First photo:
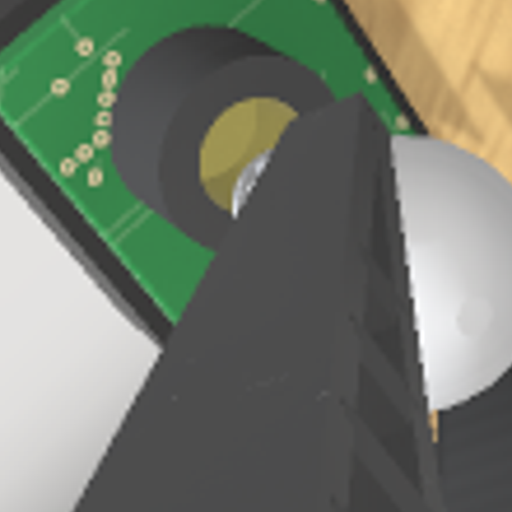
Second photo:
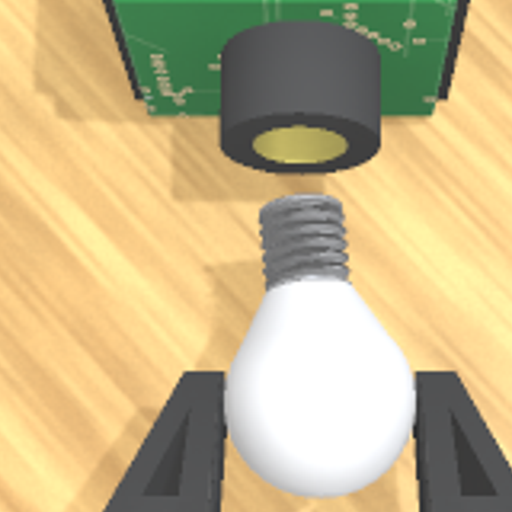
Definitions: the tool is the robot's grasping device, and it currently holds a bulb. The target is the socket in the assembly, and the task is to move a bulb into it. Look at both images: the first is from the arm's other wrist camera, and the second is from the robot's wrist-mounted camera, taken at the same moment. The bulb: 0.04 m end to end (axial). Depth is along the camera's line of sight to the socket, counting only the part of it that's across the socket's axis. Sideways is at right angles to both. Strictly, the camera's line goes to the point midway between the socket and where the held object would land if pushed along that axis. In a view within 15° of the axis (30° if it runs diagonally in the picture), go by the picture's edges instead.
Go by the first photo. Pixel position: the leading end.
(282, 199)

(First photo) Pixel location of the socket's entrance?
(254, 156)

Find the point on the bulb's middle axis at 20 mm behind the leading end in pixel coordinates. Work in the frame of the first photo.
(370, 253)

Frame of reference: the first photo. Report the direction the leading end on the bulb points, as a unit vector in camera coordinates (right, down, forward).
[-0.48, -0.29, 0.83]

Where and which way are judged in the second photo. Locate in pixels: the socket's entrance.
(300, 145)

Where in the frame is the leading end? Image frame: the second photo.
(300, 208)

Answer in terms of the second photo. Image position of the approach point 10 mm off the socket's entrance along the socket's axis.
(300, 214)

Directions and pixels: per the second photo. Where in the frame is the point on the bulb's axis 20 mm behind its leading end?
(314, 350)

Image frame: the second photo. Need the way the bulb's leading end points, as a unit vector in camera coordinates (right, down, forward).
[-0.10, -0.98, 0.19]

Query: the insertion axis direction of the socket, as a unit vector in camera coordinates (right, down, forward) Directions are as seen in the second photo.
[0.00, -0.98, 0.18]

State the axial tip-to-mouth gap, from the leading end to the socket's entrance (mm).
9.9

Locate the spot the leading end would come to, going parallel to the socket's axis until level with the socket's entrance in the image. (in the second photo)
(300, 139)

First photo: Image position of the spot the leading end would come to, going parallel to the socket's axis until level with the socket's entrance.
(238, 169)

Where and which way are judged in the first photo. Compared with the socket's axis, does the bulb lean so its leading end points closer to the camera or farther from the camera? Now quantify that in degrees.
6° farther

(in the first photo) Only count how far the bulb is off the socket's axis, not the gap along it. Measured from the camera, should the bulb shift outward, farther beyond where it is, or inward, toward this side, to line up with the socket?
Outward

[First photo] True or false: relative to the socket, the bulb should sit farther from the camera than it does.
True

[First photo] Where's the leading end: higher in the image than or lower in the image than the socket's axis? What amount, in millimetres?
2.2 mm lower

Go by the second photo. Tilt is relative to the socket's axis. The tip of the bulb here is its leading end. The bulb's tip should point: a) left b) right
b

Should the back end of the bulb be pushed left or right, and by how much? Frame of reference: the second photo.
Left, 6°
